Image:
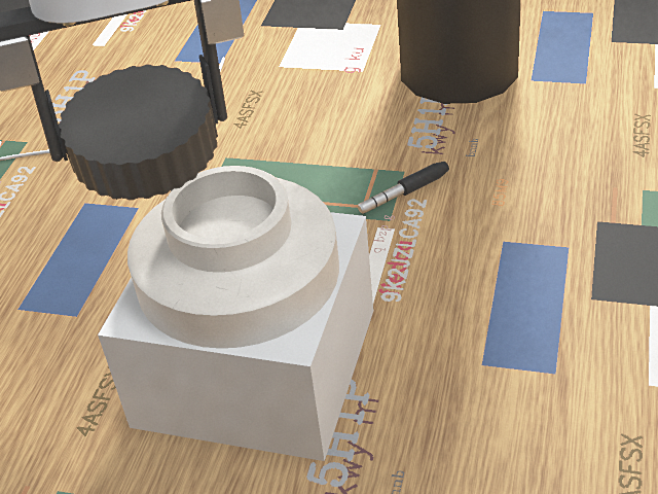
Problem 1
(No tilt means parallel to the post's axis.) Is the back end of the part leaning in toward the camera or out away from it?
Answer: toward
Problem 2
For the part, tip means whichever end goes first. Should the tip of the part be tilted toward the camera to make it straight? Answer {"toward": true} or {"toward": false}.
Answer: {"toward": true}
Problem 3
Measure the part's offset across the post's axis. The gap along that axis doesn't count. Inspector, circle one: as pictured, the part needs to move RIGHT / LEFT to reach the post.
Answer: Right
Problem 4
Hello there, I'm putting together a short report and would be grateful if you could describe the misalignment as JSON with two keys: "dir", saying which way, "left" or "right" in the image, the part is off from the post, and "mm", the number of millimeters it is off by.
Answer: {"dir": "left", "mm": 26.9}
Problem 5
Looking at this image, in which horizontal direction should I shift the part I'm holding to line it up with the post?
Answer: To the right.
